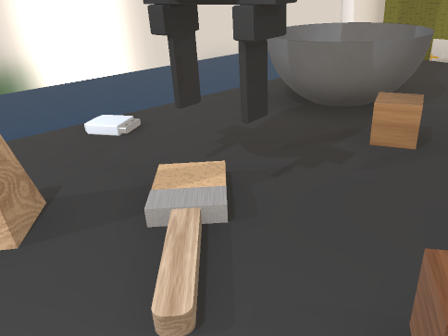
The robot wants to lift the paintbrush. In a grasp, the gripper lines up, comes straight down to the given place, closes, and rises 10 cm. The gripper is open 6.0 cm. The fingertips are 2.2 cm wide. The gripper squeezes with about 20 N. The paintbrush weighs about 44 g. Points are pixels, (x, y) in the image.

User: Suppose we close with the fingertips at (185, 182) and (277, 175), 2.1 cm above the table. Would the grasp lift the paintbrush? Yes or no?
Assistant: No
